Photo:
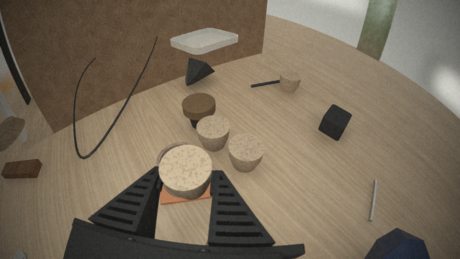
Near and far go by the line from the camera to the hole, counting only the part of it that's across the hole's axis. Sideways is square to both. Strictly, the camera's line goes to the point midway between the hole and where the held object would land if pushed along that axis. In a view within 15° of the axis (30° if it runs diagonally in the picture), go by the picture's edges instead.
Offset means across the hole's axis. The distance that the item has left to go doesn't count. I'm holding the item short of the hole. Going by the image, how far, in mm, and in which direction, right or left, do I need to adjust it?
3 mm, left
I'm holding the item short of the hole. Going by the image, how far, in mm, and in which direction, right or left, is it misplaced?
3 mm, right
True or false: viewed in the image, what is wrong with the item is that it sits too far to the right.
True
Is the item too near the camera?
Yes
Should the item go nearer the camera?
No
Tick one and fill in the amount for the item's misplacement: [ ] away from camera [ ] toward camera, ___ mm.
Toward camera, 28 mm
